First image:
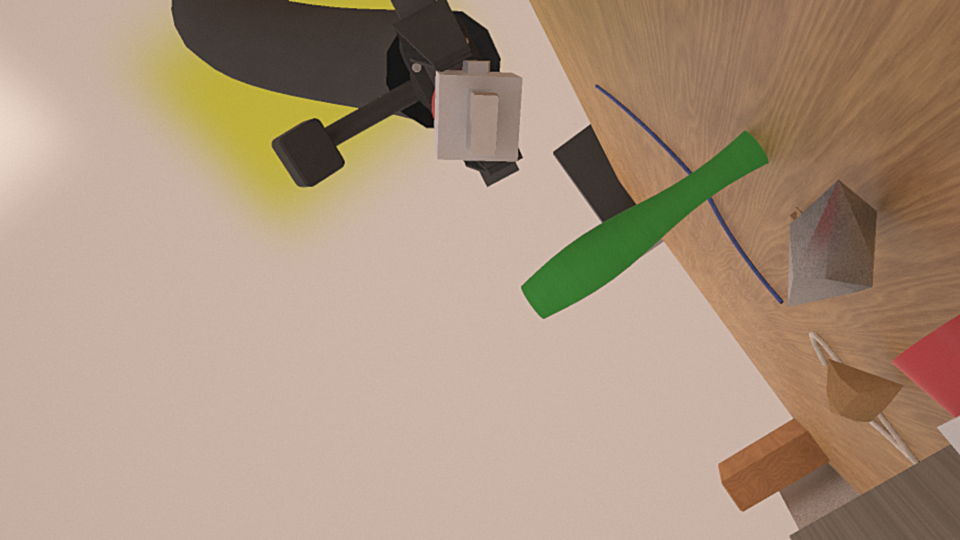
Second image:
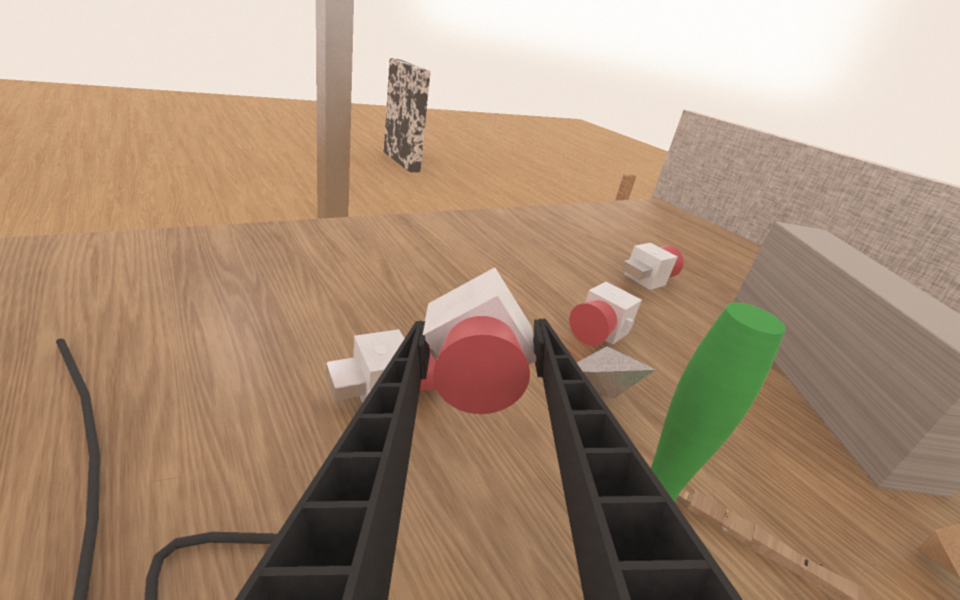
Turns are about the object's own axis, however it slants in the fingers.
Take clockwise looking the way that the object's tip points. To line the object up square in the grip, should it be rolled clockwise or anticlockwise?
clockwise
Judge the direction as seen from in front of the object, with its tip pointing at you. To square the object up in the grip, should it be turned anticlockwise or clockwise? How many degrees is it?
anticlockwise, 30 deg
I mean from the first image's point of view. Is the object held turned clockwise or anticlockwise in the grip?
clockwise
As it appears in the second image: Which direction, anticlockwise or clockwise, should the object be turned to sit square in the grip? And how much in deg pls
clockwise, 30 deg
